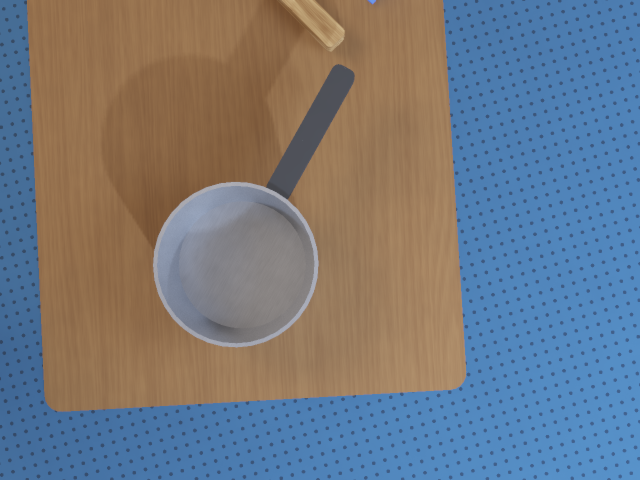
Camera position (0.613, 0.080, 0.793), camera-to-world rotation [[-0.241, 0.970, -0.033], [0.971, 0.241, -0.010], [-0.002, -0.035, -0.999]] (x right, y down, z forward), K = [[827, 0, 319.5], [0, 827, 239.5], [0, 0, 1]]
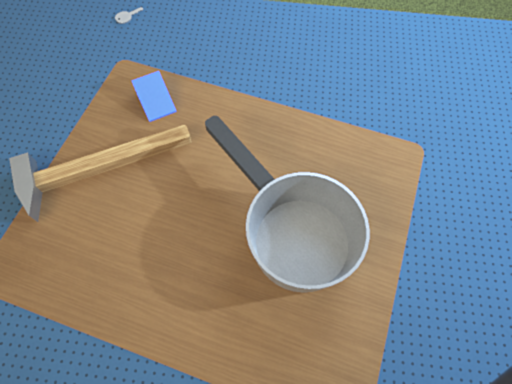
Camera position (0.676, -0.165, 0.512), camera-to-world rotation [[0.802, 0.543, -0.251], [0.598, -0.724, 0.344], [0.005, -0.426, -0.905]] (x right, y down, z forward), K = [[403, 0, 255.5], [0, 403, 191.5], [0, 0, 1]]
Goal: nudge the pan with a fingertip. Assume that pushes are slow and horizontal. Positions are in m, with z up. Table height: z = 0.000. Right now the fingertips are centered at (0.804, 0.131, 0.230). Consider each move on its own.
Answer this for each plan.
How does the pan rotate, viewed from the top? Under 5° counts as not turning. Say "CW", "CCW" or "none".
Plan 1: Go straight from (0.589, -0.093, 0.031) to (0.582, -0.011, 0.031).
CW
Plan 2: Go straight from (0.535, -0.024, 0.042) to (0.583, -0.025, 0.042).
CCW
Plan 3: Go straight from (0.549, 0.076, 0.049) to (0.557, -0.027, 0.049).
CCW
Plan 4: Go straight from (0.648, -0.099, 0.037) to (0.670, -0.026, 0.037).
CCW
